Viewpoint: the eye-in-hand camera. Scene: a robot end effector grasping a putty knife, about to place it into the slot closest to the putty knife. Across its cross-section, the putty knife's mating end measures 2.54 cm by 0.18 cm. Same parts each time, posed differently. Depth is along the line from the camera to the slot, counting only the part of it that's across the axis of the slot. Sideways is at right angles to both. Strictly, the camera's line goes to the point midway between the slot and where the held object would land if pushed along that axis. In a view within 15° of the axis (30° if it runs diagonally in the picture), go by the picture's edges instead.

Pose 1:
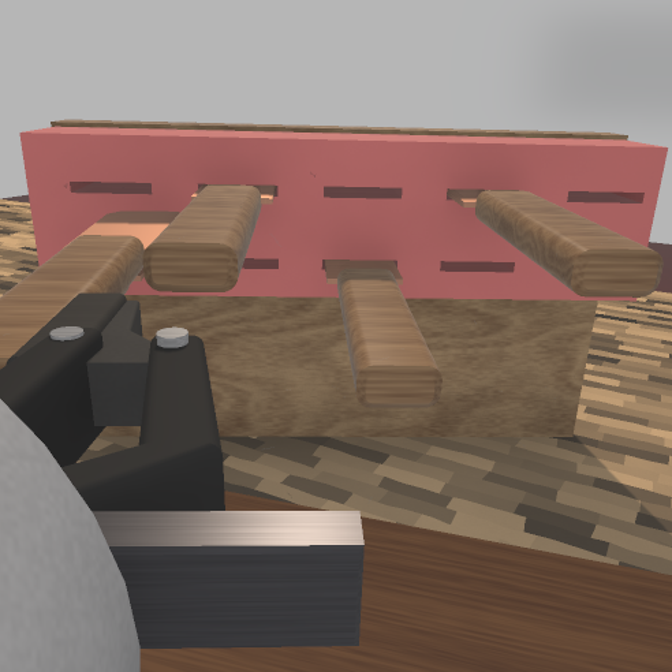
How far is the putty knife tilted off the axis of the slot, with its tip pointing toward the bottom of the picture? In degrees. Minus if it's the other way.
-1
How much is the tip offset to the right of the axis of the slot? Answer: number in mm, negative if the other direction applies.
13.0
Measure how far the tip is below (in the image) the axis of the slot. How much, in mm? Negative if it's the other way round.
8.1
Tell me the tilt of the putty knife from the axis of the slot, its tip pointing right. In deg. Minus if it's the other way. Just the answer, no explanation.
-1
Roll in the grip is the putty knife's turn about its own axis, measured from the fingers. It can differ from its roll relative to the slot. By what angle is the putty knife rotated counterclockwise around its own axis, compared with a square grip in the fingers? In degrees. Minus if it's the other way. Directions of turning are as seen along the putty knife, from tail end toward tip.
0
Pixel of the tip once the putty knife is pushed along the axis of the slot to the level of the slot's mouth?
(151, 211)
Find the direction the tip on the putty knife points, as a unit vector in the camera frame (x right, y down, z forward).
[-0.06, -0.40, 0.92]

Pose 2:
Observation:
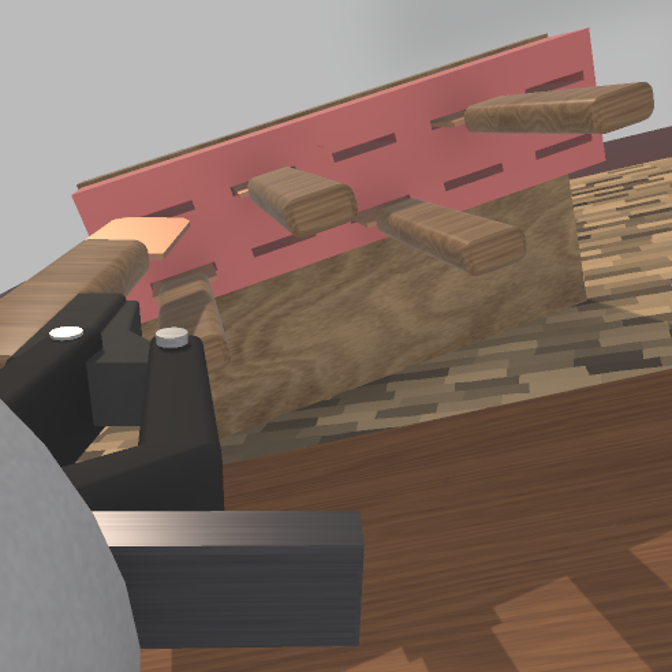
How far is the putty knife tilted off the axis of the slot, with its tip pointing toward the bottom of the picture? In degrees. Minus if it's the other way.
-3
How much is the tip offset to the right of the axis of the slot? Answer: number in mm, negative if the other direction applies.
-0.7
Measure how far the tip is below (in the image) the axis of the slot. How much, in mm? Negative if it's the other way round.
-2.7
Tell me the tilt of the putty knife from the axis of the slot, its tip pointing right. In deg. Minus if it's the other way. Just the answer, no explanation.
11
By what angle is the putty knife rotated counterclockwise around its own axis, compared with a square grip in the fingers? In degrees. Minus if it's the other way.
0
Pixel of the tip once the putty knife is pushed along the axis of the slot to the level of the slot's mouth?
(157, 208)
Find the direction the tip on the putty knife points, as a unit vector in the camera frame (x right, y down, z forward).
[-0.04, -0.38, 0.92]

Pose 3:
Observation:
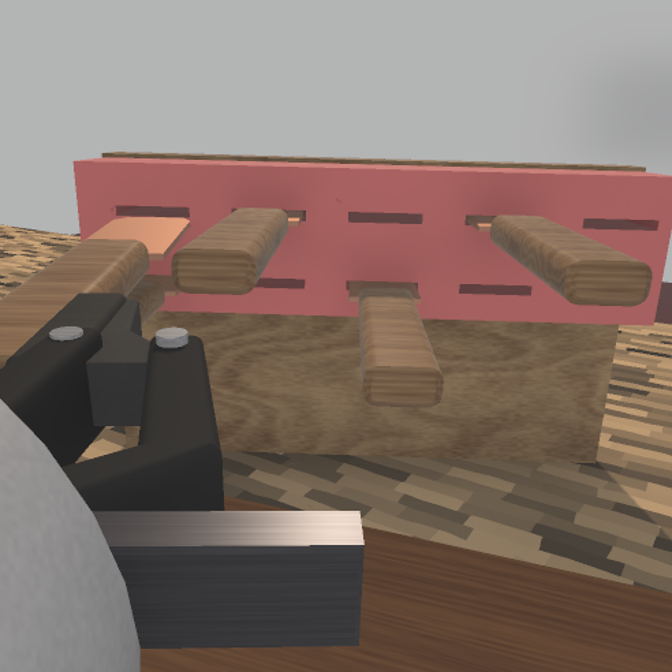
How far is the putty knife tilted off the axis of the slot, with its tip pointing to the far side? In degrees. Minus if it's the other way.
2
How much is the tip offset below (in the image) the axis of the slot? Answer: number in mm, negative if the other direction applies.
2.8
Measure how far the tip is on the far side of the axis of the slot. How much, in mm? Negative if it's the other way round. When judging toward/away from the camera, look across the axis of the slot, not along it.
-5.8
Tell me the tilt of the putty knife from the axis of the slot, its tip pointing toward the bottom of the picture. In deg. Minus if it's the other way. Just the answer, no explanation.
-5
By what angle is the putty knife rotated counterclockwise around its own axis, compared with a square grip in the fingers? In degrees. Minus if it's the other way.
0
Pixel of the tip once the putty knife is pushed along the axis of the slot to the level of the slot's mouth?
(169, 212)
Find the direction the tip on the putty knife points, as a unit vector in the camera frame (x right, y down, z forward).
[-0.04, -0.38, 0.92]
